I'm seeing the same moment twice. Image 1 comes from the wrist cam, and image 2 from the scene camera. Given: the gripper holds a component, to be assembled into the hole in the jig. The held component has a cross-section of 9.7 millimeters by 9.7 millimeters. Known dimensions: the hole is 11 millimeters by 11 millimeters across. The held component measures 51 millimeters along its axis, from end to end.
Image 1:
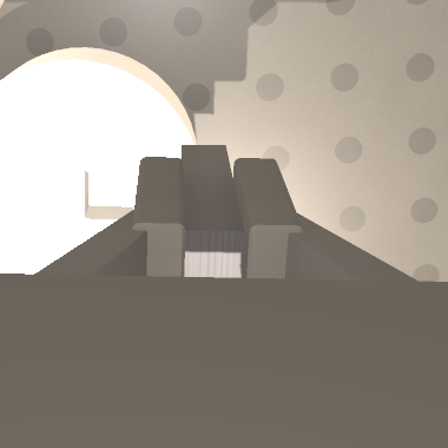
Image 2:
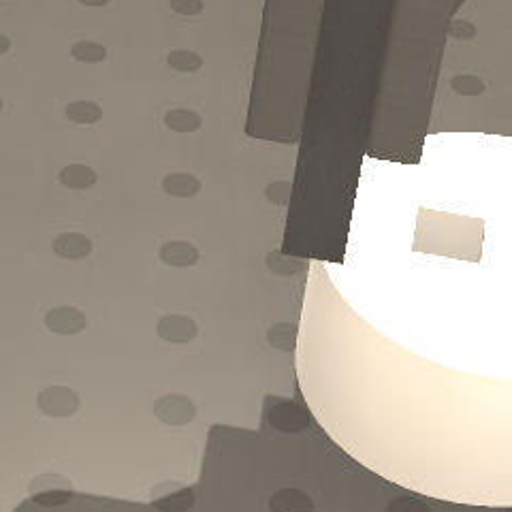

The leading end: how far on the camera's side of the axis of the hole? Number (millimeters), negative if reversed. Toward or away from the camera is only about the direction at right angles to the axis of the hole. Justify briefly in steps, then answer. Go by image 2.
Image 2: leading end at (315, 239), hole at (449, 234)
Image 1: leading end at (202, 166), hole at (109, 196)
Let g be the gap along the axis, d the offset away from image 2's camera, and s the offset to the right in image 2
s ≈ -20.3 mm
In image 2 it looks -5.3 mm out along the axis: 0.76 g + 0.65 d + 0.02 s = -5.3
In image 1 it looks -11.1 mm out along the axis: 0.27 g + 0.95 d + 0.18 s = -11.1
Solving: g = 0.3 mm, d = -7.9 mm
=> 7.9
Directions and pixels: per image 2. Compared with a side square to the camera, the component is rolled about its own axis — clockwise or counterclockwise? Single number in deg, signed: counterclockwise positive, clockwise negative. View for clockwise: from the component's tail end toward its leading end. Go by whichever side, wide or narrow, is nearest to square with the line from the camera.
1
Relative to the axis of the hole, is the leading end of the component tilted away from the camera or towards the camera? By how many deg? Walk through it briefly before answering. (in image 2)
If it were straight, the component would be seen about 49° from end-on
It's seen about 53° from end-on
Its tail end leans 53 - 49 = 4° away from the camera, so its leading end points towards the camera
=> towards, 4°
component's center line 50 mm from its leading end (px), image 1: (213, 256)
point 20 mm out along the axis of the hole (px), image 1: (103, 222)
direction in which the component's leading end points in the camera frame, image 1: [0.05, -0.39, 0.92]
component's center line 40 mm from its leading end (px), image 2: (354, 22)
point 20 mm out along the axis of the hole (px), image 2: (470, 136)
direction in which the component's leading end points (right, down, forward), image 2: [-0.15, 0.84, 0.52]
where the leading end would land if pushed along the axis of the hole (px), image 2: (314, 242)
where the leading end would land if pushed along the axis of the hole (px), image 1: (202, 165)
